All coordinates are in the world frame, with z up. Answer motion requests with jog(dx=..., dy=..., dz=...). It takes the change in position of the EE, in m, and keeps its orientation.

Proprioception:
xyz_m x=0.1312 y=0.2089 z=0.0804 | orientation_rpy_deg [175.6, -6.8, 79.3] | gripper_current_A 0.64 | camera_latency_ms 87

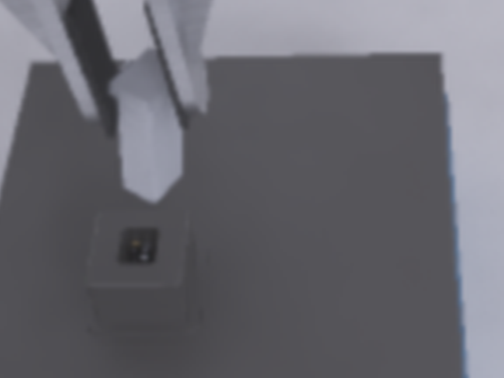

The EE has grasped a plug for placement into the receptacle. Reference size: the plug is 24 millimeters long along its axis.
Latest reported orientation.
[175.6, -6.8, 79.3]
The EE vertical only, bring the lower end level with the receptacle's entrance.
jog(dx=0.0000, dy=0.0000, dz=-0.0163)
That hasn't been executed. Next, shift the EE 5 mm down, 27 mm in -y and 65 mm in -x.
jog(dx=-0.0650, dy=-0.0270, dz=-0.0050)
